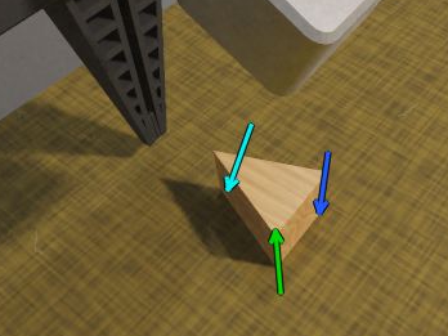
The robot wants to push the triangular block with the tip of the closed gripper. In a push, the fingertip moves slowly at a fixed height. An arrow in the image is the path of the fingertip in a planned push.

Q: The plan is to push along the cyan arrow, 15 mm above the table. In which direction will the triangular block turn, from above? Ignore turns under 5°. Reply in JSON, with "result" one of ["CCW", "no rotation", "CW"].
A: {"result": "CCW"}
